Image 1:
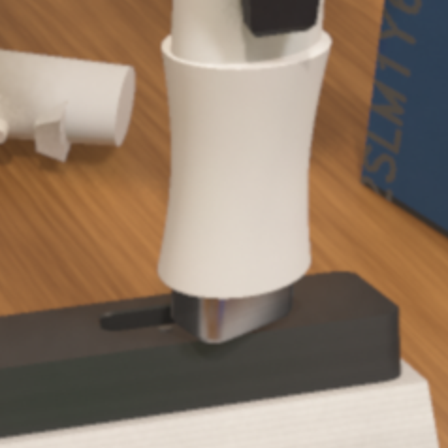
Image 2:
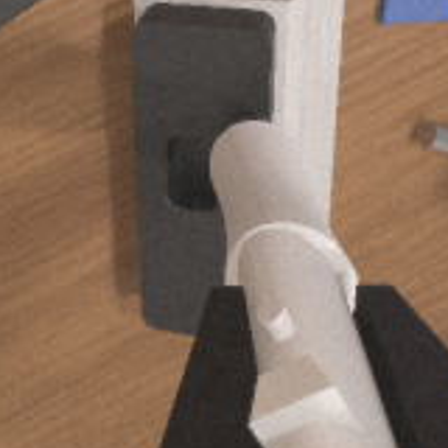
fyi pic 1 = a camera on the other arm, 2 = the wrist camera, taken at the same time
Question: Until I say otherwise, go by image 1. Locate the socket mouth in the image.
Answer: (157, 315)
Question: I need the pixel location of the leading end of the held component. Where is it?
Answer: (232, 315)
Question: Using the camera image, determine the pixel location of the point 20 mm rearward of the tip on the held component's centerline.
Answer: (239, 183)
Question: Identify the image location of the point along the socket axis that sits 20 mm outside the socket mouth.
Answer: (143, 183)
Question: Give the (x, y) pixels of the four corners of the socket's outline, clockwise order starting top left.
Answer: (96, 314), (206, 299), (219, 316), (104, 332)
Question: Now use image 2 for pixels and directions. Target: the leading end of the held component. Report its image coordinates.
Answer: (256, 152)
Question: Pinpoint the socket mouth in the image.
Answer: (190, 176)
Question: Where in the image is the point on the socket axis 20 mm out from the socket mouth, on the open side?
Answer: (168, 241)
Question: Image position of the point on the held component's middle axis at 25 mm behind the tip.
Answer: (277, 231)
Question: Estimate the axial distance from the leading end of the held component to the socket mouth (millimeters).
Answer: 2 mm
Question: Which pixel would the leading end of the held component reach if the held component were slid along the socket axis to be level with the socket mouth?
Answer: (257, 146)
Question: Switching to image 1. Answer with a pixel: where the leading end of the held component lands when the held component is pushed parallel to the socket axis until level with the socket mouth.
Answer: (233, 331)
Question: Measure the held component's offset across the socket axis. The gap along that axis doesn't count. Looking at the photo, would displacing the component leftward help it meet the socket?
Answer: Yes
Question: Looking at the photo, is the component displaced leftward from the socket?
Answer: No
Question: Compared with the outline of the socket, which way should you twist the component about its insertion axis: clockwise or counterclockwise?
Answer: Twist it clockwise.
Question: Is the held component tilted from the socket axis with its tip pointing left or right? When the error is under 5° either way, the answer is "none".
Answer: Left
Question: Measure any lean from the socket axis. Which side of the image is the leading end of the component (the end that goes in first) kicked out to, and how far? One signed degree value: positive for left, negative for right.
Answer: 7°
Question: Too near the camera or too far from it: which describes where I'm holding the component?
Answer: Too near the camera.
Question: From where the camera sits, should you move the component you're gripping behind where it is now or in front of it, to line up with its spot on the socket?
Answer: Behind
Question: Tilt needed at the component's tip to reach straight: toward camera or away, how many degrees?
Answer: Toward, 14°
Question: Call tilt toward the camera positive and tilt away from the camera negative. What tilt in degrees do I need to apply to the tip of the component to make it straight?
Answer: +14°
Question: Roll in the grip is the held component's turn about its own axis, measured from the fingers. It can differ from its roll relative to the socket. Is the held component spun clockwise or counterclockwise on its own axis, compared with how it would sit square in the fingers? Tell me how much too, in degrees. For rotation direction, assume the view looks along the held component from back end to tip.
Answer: Counterclockwise, 29°
